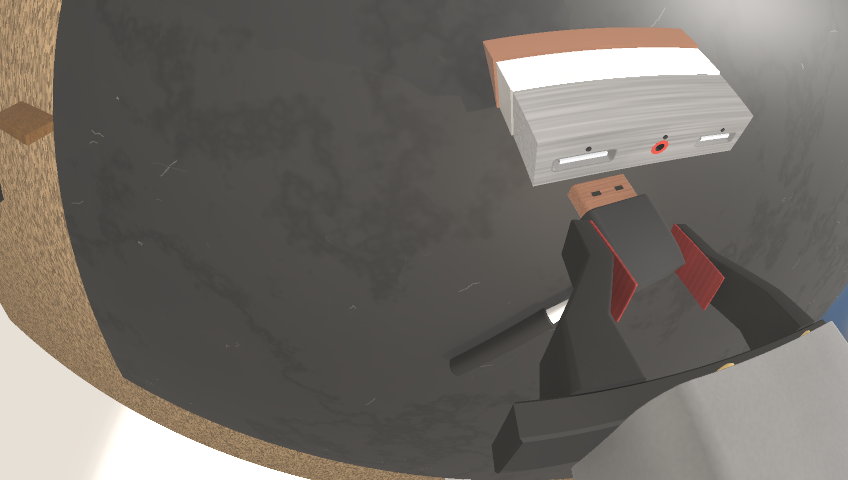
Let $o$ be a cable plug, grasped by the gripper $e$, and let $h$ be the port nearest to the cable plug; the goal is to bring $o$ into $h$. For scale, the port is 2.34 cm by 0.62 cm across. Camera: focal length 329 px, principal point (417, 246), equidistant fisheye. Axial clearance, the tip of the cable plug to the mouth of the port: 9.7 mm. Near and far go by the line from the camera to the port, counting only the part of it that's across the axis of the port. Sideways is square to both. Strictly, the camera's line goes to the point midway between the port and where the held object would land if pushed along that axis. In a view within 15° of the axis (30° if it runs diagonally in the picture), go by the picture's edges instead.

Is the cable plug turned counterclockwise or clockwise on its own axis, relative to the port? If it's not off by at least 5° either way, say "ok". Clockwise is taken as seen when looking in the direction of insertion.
clockwise
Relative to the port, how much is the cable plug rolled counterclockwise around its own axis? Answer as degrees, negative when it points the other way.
-13
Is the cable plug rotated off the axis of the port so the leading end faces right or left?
left
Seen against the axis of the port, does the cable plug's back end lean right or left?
right
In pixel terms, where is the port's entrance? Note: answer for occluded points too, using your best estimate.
(585, 160)
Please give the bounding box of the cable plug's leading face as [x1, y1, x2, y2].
[566, 172, 623, 195]
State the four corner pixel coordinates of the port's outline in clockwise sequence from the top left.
(554, 160), (617, 149), (612, 160), (552, 171)
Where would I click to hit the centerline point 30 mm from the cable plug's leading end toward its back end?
(644, 266)
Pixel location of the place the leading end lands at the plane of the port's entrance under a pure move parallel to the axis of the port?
(585, 159)
